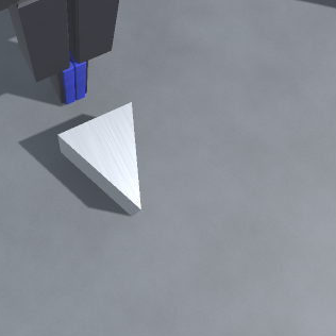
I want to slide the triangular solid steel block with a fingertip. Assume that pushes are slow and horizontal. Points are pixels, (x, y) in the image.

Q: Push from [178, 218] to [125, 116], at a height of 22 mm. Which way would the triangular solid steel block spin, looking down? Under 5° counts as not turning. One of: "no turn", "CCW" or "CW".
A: CCW

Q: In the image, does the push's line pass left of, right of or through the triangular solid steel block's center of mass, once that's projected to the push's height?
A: Right of it

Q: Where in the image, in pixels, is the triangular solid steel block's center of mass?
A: [107, 156]
